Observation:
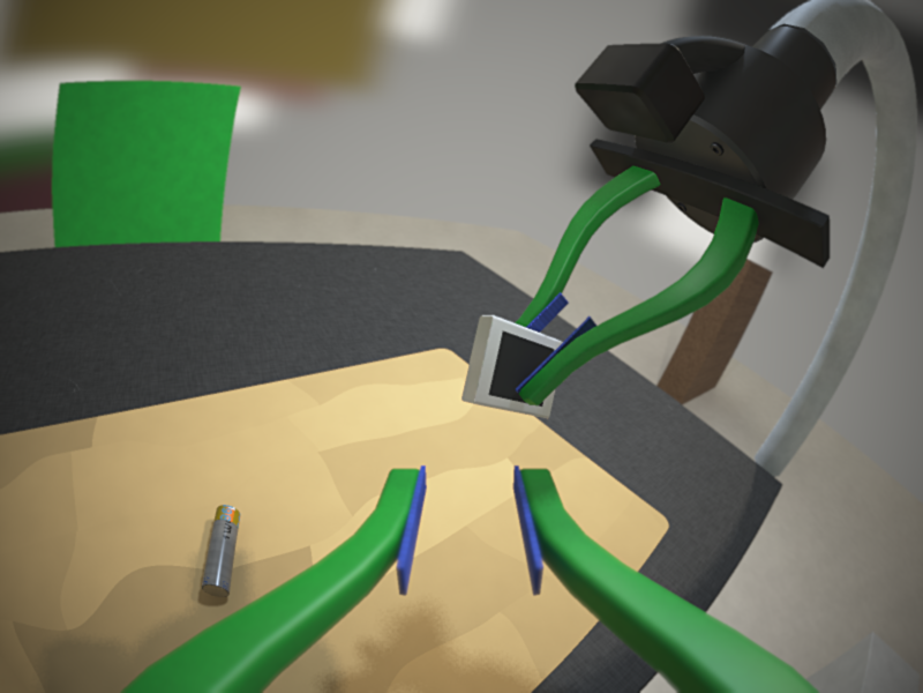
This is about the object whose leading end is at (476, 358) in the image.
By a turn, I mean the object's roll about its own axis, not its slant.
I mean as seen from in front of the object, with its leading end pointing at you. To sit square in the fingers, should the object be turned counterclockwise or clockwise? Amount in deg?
clockwise, 30°

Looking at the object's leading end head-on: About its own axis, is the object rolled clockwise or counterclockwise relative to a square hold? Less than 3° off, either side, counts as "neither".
counterclockwise
